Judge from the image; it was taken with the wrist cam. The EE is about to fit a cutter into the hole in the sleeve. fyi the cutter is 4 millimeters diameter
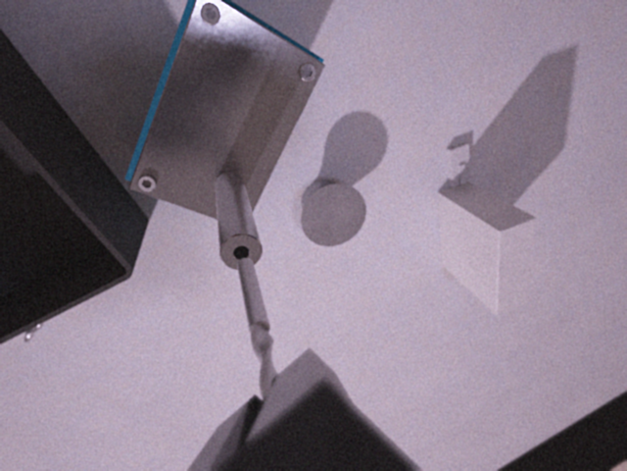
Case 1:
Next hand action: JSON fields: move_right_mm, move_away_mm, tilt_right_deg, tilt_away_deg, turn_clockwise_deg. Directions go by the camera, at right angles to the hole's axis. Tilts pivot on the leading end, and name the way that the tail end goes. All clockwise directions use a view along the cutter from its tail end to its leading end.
{"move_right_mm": -0.4, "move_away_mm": 3.0, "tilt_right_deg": -1, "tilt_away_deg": 1, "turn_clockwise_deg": 0}
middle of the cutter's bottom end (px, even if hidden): [245, 264]
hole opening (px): [241, 253]
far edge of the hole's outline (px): [242, 259]
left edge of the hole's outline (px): [233, 254]
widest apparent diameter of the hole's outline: 16 px
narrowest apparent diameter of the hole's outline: 14 px
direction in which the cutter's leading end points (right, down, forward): [-0.27, -0.43, 0.86]
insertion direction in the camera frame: [-0.25, -0.45, 0.86]
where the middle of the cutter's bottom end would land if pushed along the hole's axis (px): [241, 243]
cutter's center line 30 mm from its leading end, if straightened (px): [261, 356]
